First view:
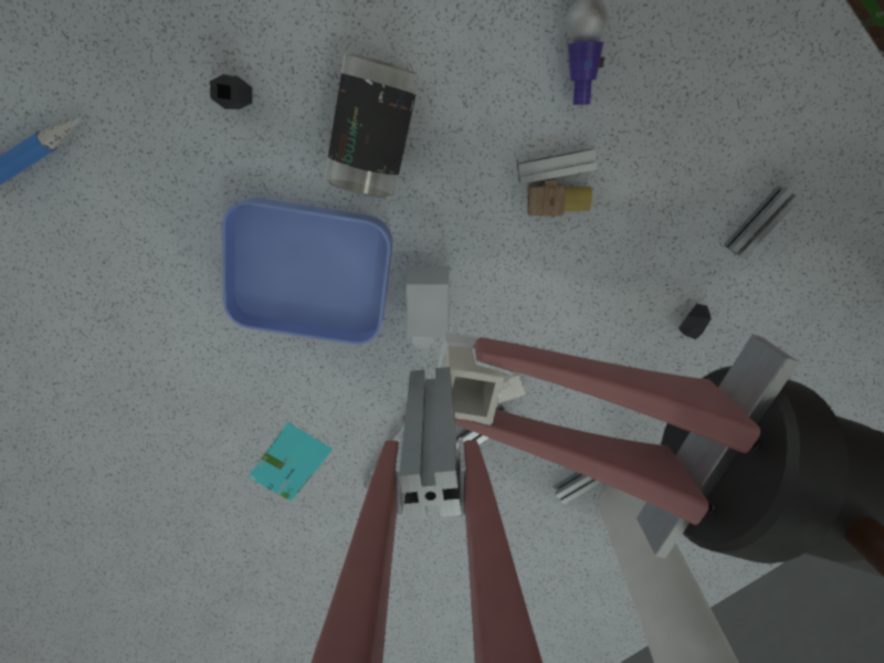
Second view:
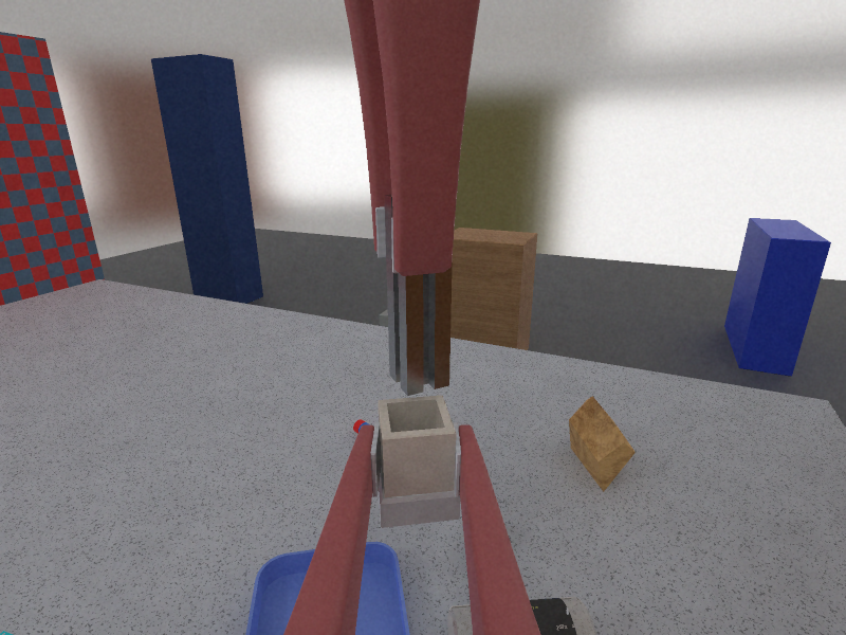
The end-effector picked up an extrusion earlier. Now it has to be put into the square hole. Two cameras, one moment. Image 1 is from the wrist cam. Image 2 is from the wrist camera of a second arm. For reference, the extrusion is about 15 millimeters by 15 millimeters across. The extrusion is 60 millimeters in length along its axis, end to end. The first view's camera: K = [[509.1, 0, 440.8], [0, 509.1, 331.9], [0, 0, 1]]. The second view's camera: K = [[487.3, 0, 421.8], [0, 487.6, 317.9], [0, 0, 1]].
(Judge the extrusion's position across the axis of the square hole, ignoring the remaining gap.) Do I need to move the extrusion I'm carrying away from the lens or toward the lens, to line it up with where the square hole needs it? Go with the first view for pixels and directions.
I need to move it away from the lens.

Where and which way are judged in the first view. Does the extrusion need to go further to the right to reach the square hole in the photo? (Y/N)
Y

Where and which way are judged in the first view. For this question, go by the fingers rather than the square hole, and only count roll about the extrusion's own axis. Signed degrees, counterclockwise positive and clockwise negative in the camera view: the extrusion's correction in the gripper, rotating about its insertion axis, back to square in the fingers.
-6.6°

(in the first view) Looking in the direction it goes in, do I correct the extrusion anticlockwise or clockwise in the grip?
clockwise

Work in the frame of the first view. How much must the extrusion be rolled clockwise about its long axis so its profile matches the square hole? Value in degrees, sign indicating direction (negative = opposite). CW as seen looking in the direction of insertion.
17.0

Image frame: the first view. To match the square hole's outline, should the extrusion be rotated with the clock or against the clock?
with

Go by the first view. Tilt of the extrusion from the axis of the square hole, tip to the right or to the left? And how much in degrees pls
0.0°

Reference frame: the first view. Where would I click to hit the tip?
(432, 386)

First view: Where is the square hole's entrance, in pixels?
(471, 397)

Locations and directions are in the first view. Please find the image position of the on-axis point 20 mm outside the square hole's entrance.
(474, 426)

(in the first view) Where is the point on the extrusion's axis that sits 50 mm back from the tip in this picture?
(430, 471)

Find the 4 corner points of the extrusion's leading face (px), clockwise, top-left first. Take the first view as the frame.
(410, 370), (450, 366), (454, 401), (415, 405)

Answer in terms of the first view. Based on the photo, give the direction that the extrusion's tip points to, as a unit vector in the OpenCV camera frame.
[-0.01, -0.39, 0.92]

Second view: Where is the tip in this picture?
(419, 380)

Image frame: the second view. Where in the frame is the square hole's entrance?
(414, 414)

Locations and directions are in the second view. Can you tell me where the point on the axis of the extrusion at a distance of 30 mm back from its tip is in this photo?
(418, 295)

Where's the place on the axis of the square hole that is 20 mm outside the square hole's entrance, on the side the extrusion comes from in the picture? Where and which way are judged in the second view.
(414, 355)

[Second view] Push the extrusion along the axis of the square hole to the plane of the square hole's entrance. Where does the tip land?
(419, 388)

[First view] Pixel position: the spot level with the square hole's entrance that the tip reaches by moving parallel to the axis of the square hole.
(432, 382)
